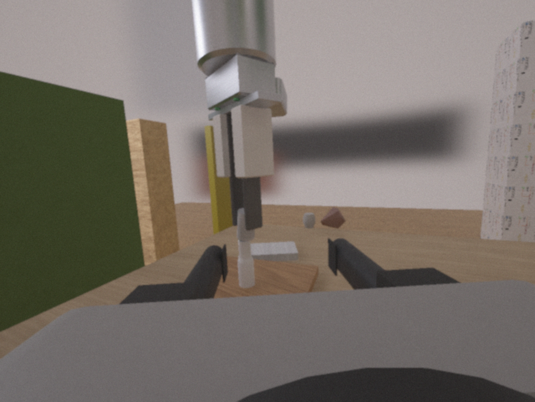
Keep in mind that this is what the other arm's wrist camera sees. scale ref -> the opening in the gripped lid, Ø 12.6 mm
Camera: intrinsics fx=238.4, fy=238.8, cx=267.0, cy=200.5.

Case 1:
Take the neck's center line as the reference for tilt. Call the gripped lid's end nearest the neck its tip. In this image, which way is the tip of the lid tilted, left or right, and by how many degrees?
Left, 5 degrees
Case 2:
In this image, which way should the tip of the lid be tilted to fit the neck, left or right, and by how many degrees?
Right, 5 degrees
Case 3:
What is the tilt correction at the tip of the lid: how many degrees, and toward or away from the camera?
11° toward the camera
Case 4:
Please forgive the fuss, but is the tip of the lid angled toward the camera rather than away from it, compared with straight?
No
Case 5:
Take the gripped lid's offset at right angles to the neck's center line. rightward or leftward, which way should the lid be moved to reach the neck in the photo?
leftward
